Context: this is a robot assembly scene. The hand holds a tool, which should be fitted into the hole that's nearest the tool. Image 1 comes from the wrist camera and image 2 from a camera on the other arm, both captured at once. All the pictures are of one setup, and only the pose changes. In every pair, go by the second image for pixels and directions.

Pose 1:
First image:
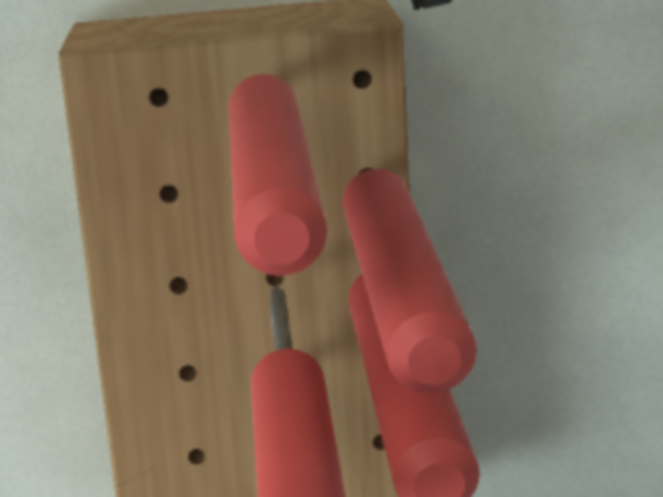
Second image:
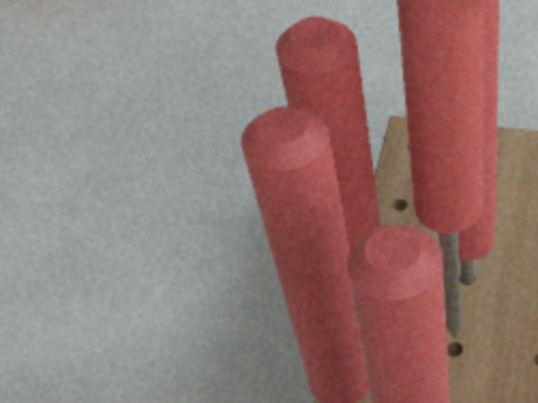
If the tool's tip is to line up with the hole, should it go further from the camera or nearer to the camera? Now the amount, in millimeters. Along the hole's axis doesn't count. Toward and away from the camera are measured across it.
0.0 mm

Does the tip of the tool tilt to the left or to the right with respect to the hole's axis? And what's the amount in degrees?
0 deg

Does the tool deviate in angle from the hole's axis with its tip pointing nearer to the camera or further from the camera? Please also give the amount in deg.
0 deg
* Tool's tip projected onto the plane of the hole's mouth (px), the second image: (454, 349)

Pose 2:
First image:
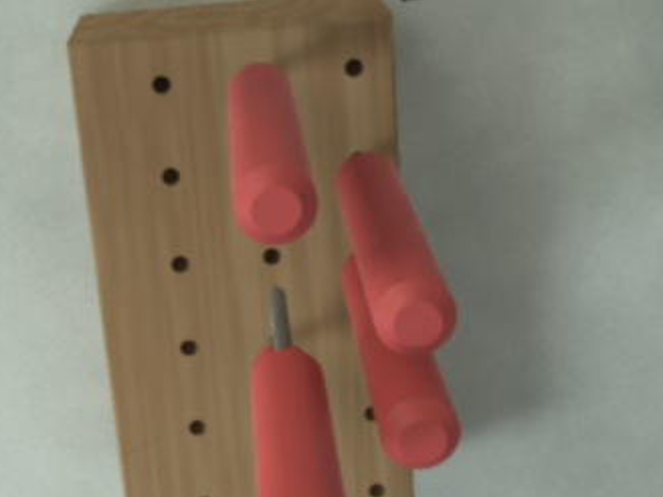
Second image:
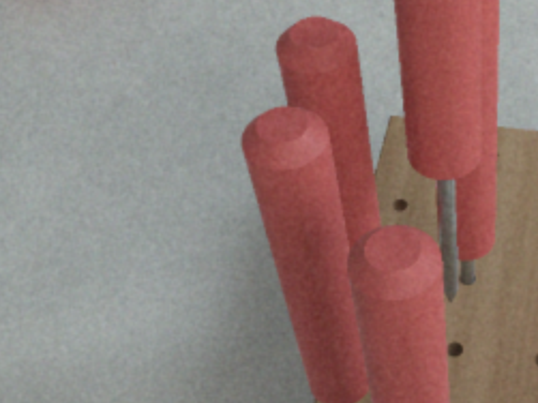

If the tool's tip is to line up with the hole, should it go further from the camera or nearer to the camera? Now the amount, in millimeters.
0.9 mm further

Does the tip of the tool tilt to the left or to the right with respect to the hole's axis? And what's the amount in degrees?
0 deg

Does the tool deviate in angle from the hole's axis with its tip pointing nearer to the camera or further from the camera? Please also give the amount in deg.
0 deg
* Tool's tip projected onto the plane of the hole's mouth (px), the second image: (453, 353)

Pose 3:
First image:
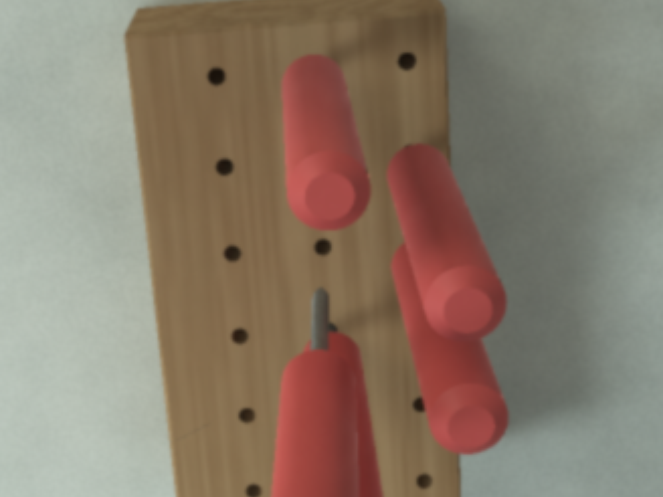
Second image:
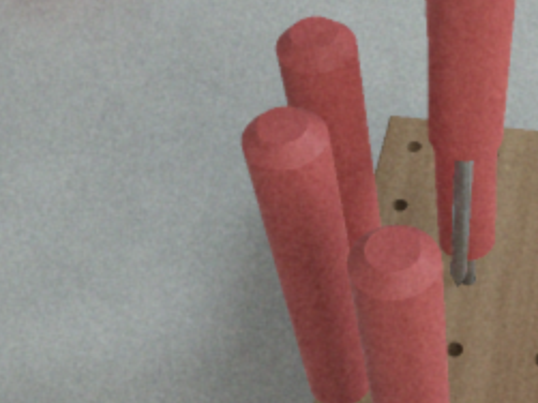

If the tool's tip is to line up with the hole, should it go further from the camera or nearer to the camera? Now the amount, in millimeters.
0.6 mm further

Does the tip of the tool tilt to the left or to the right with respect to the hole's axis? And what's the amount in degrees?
3 deg left

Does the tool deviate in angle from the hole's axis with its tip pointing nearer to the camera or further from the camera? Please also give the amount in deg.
1 deg further
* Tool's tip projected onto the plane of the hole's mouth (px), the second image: (460, 352)

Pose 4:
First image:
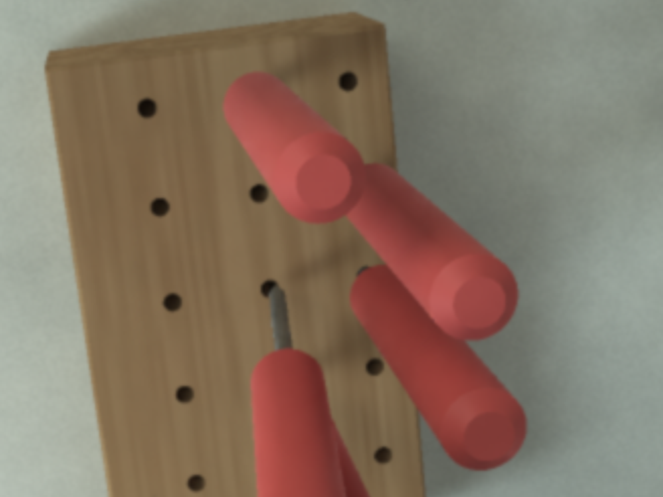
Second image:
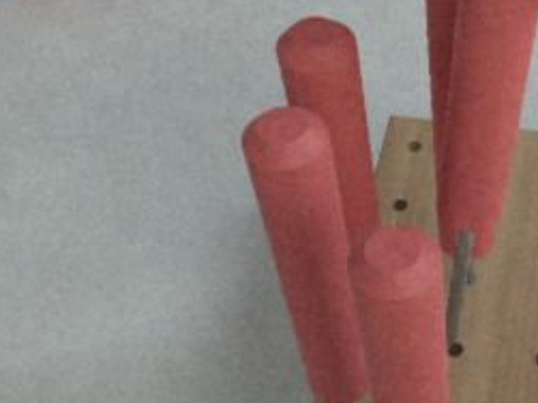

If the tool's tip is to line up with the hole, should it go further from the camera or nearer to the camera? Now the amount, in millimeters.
0.4 mm further

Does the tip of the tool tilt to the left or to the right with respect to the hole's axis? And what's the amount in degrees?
7 deg left

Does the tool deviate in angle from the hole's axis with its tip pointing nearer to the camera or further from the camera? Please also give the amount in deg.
4 deg nearer
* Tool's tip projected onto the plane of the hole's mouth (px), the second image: (448, 351)
